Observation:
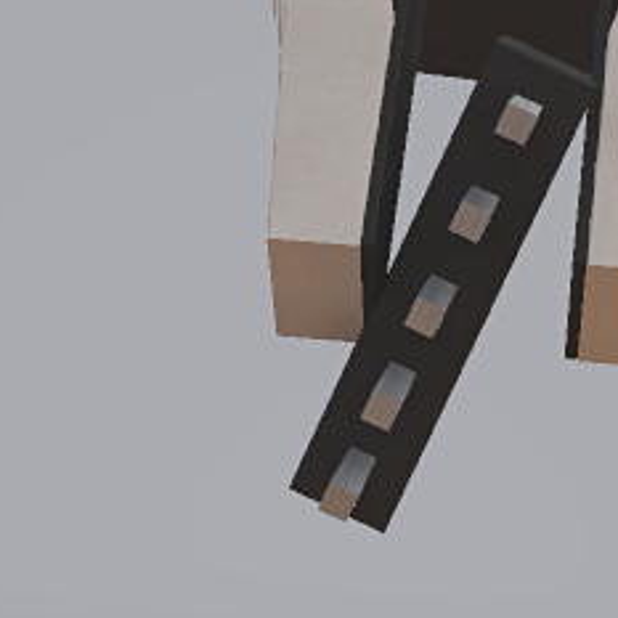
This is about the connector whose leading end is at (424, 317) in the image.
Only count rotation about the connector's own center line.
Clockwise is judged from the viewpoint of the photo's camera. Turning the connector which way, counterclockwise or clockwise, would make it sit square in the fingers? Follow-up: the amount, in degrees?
Counterclockwise, 21°

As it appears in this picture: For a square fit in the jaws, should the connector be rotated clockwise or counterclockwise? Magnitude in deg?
Counterclockwise, 21°
